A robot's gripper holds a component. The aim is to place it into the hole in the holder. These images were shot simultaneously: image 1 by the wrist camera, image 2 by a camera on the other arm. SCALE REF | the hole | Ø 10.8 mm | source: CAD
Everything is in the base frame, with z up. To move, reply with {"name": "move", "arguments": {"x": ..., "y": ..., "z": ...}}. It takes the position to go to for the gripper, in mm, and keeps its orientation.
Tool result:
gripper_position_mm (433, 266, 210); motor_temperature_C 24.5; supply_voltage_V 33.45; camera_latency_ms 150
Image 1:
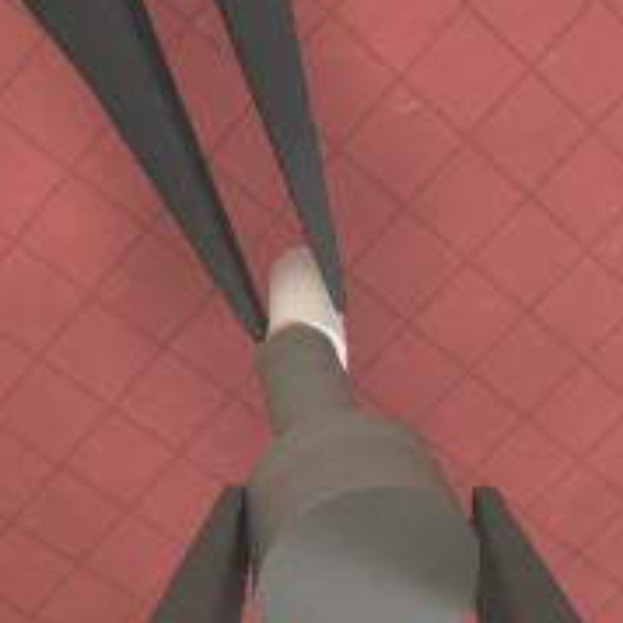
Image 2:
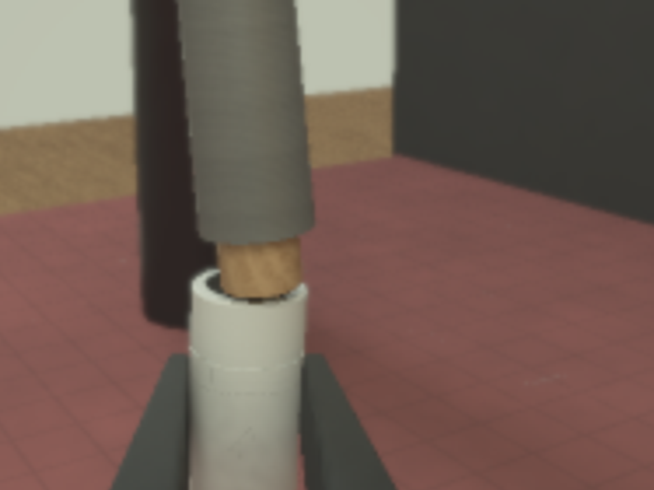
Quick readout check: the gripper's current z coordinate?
210 mm
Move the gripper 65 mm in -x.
{"name": "move", "arguments": {"x": 368, "y": 266, "z": 210}}
